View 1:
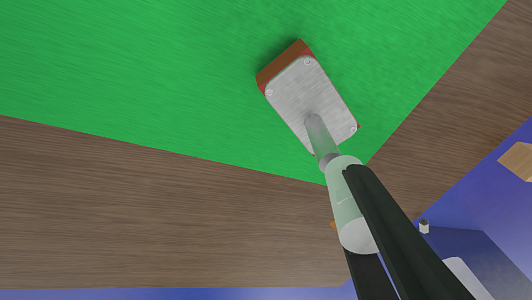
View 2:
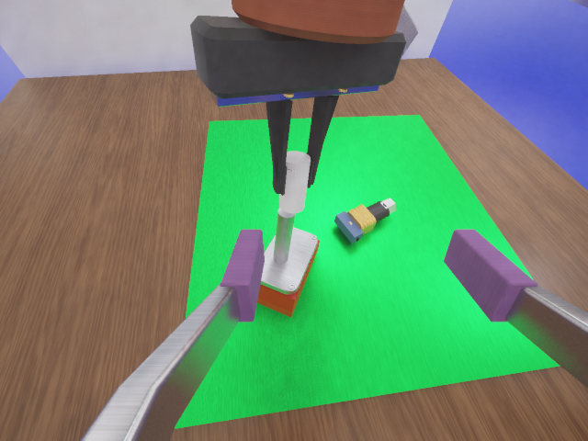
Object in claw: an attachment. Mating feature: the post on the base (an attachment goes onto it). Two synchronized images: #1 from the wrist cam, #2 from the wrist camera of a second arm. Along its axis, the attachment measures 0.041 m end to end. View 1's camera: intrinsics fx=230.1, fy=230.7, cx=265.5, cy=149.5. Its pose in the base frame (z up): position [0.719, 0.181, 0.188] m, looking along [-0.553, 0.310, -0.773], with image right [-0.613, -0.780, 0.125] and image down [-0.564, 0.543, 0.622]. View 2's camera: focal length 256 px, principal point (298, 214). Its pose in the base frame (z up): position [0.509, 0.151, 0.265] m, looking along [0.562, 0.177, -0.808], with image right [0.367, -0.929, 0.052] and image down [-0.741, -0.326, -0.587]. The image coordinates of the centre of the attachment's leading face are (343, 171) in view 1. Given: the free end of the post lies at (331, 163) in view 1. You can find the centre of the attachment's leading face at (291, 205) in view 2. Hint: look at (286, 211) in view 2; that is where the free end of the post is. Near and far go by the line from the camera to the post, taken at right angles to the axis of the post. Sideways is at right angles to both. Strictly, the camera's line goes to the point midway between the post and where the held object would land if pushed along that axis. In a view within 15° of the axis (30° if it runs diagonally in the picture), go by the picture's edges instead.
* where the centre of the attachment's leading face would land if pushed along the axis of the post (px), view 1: (339, 161)
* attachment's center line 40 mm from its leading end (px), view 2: (296, 158)
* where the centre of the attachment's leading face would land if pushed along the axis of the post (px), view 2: (290, 214)
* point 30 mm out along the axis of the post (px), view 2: (290, 181)
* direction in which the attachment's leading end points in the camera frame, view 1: [0.09, -0.49, 0.87]
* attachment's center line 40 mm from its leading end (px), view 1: (366, 234)
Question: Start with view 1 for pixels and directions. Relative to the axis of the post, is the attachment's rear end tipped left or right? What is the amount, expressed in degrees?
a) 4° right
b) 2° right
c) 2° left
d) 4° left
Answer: d
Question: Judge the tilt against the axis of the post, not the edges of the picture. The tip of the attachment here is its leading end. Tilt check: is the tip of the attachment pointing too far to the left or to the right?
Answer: right
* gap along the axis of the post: 9.0 mm
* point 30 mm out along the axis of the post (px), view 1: (348, 201)
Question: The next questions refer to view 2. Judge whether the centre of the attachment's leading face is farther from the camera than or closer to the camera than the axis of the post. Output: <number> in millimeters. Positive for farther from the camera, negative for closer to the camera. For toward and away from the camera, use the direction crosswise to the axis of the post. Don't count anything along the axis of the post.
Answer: -2.3
